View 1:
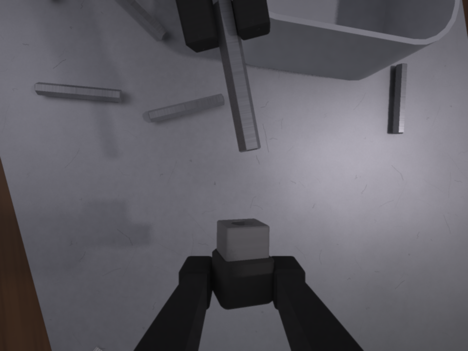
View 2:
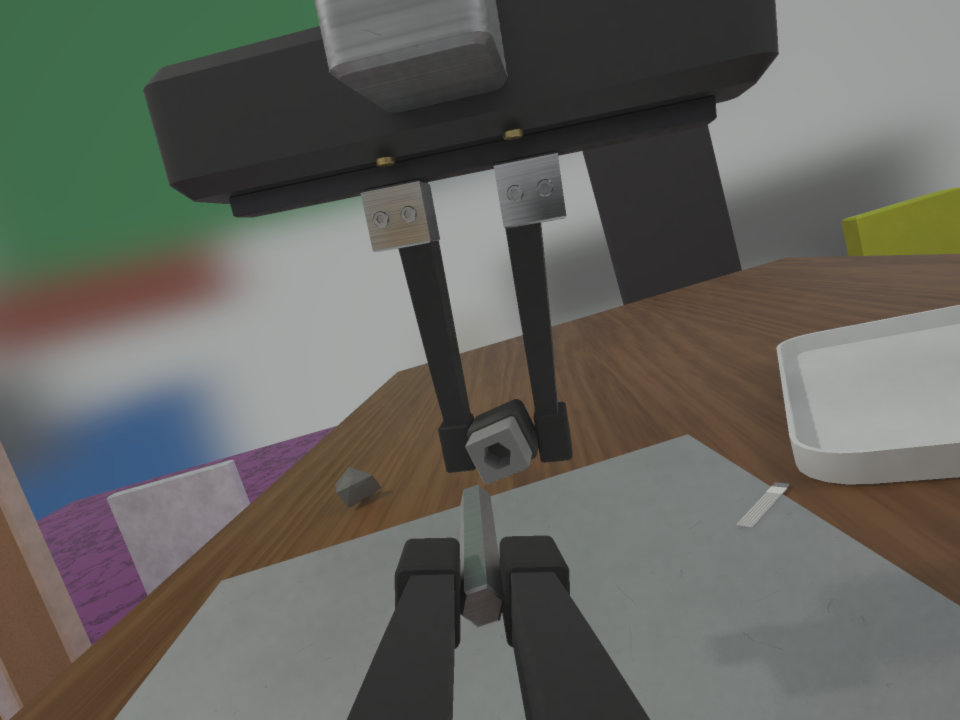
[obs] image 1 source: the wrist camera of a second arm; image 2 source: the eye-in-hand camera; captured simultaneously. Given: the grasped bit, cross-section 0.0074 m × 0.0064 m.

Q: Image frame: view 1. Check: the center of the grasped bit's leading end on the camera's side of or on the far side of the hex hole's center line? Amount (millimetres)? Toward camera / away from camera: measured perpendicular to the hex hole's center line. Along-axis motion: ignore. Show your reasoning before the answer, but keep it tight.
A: View 1: tip at [250, 150], hex hole at [242, 222]
View 2: tip at [475, 498], hex hole at [497, 456]
Let g be the gap along the axis, d the offset away from view 1's camera, and s the offset to the right in view 1
s ≈ 2.3 mm
In view 1 it looks 23.1 mm out along the axis: 0.98 g + 0.21 d = 23.1
In view 2 it looks 11.0 mm out along the axis: 0.38 g + 0.84 d + 0.4 s = 11.0
Solving: g = 23.3 mm, d = 1.5 mm
So: 1.5 mm to the far side
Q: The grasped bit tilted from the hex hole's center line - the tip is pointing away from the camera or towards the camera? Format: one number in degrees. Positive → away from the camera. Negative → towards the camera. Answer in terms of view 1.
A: 3
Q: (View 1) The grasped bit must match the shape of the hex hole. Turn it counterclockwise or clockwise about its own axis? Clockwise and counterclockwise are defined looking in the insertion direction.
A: counterclockwise
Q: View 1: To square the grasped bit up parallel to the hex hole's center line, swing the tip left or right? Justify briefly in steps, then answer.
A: Tip at [250, 150]
30 mm back along its center line: [232, 56]
If it were straight, that would be at [251, 56]
The difference has a component of 18.7 px left
At about 3.15 px/mm, that's 18.7 / 3.15 = 5.9 mm
Its back end leans asin(5.9 / 30) = 11° that way, so its tip points right
So: left
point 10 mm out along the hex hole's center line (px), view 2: [492, 470]
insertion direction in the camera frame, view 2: [0.16, -0.19, 0.97]
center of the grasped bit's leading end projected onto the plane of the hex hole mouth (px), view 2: [489, 462]
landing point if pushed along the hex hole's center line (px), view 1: [249, 222]
